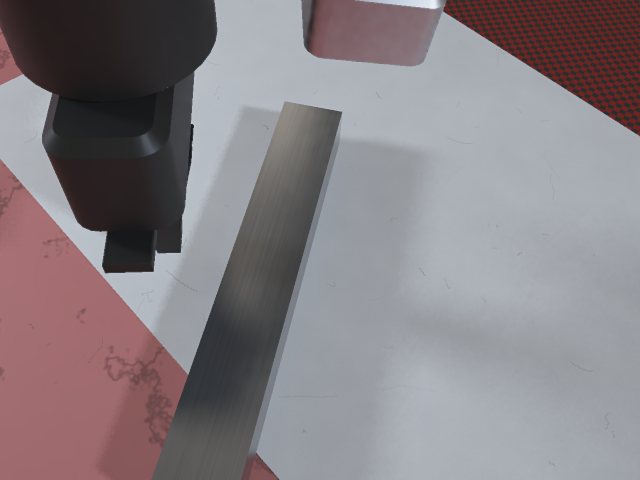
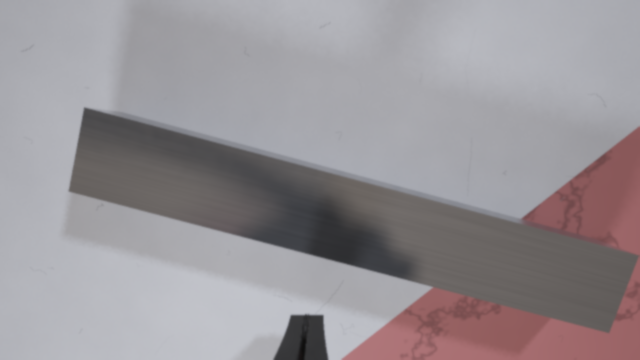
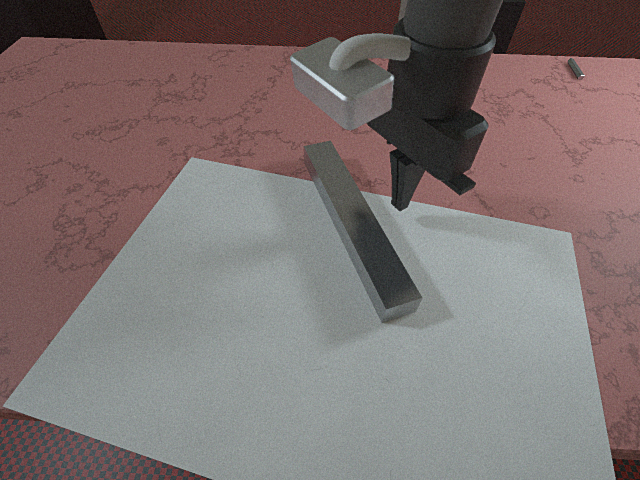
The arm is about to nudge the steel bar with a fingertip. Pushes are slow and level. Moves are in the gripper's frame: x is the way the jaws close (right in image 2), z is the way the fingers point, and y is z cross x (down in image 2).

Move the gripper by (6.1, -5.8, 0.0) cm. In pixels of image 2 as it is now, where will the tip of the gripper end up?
(454, 190)

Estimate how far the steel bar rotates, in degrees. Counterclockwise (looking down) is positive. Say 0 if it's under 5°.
21

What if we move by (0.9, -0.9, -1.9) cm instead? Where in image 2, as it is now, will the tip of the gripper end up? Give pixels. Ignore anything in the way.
(327, 331)
